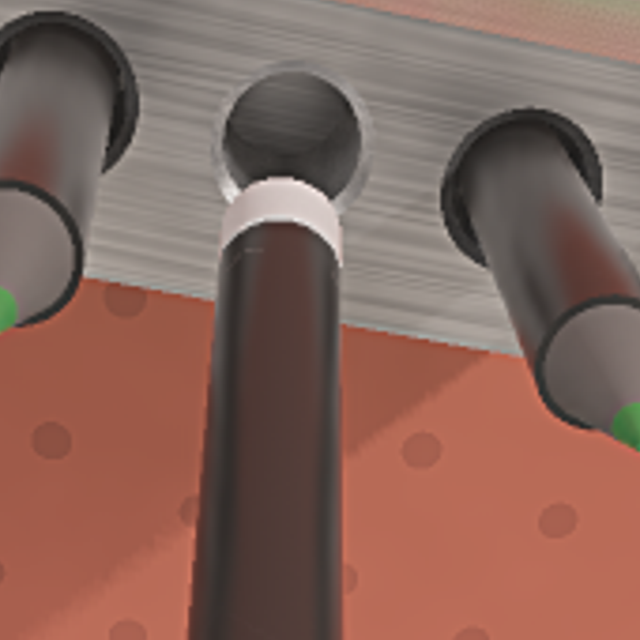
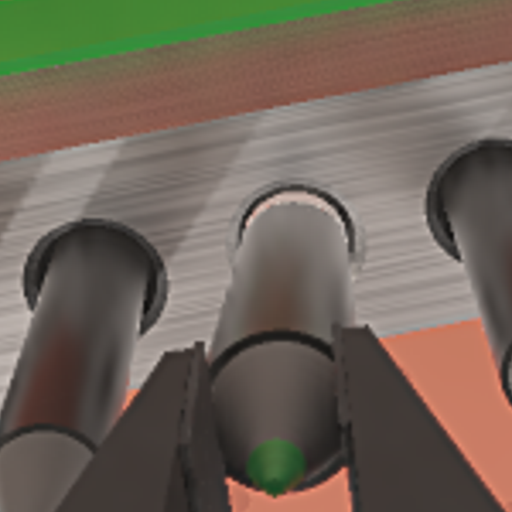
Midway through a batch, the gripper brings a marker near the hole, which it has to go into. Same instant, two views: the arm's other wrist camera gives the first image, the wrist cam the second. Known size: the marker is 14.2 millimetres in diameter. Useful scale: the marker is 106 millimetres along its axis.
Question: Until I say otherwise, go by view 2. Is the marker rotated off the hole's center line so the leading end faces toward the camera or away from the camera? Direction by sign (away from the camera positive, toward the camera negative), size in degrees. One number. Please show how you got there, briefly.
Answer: If it were straight, the marker would be seen about 21° from end-on
It's seen about 9° from end-on
Its tail end leans 21 - 9 = 12° toward the camera, so its leading end points away from the camera
Final answer: 12

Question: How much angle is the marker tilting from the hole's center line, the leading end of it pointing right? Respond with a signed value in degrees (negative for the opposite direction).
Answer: 1

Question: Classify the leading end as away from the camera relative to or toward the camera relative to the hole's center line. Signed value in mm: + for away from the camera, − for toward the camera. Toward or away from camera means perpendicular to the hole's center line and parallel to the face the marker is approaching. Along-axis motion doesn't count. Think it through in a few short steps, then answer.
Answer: View 2: leading end at (295, 242), hole at (297, 244)
View 1: leading end at (280, 230), hole at (292, 148)
Let g be the gap along the axis, d the offset away from view 2's camera, and s the offset to the right in view 2
s ≈ -0.2 mm
In view 2 it looks -0.3 mm out along the axis: 0.36 g + 0.93 d = -0.3
In view 1 it looks 8.9 mm out along the axis: 0.26 g - 0.84 d - 0.47 s = 8.9
Solving: g = 14.6 mm, d = -6.0 mm
Final answer: -6.0
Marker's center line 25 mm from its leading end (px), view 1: (276, 345)
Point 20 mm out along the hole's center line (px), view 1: (299, 196)
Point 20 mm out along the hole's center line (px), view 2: (299, 297)
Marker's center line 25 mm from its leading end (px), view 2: (292, 276)
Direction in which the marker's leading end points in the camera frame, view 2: [-0.12, -0.20, 0.97]
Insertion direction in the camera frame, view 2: [-0.14, -0.39, 0.91]
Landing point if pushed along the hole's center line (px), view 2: (293, 206)
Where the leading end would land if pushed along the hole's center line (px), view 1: (277, 193)

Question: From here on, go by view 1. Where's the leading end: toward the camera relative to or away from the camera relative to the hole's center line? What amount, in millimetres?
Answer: 5.3 mm away
